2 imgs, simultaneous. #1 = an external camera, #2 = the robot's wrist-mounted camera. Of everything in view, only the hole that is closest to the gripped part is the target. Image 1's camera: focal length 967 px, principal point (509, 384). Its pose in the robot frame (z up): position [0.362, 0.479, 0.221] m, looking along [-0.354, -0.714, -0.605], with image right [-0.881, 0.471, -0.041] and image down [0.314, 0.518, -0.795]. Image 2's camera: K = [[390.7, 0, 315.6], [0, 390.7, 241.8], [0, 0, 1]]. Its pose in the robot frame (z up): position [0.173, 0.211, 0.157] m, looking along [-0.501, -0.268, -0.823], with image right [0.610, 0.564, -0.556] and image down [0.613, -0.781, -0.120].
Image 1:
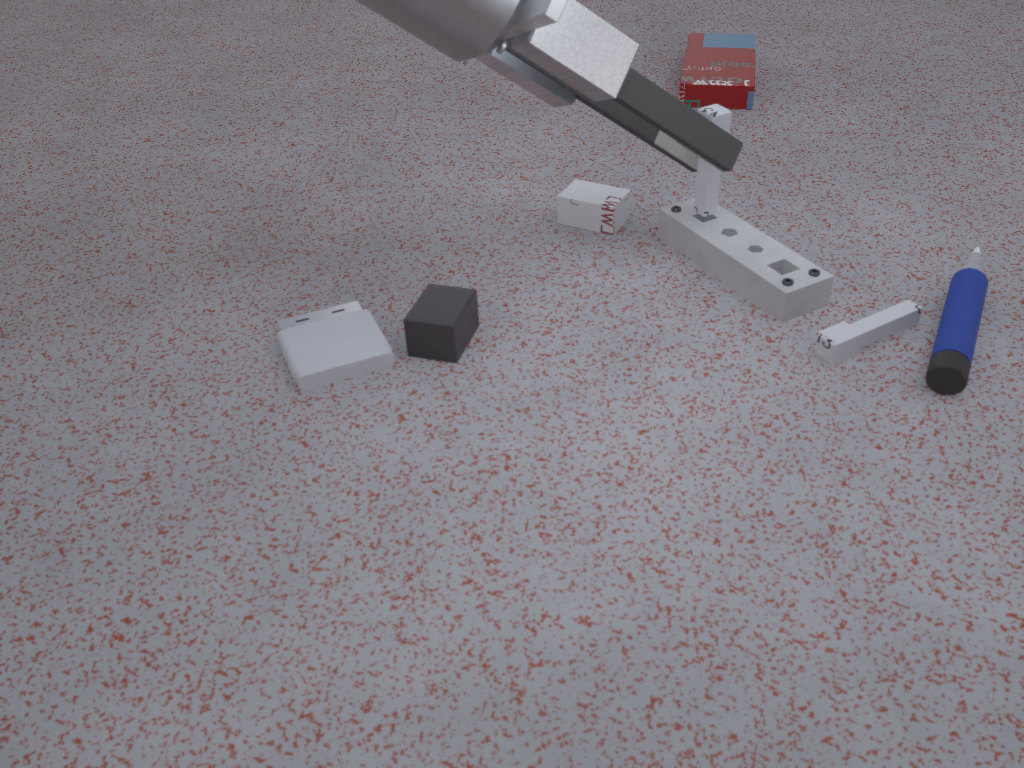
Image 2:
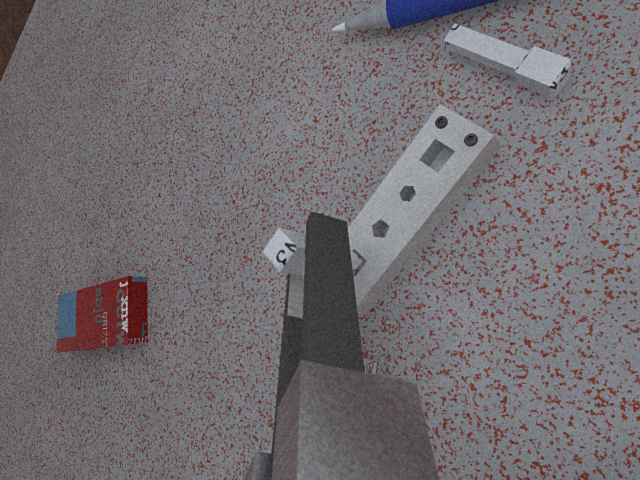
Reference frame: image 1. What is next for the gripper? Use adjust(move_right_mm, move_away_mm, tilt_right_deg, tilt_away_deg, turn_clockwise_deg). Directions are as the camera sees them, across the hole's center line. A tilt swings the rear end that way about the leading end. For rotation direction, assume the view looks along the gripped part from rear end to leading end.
adjust(-0.1, 0.0, 0, 0, 0)
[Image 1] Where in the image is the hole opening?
(704, 216)
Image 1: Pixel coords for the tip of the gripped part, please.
(705, 211)
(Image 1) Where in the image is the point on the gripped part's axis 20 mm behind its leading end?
(709, 170)
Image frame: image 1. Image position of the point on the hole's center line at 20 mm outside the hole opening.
(708, 175)
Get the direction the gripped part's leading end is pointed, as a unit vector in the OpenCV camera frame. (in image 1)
[0.04, 0.80, 0.60]
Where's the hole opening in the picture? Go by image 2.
(354, 262)
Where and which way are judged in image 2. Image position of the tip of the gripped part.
(351, 261)
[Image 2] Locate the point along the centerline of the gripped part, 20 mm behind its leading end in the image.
(325, 257)
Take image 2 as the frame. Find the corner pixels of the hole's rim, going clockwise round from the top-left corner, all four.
(353, 248), (366, 261), (355, 276), (342, 263)
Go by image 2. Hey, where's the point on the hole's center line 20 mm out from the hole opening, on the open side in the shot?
(328, 258)
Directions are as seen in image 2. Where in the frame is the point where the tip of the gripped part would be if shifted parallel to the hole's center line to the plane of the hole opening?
(354, 262)
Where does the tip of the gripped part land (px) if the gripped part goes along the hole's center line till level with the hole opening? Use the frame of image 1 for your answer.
(704, 216)
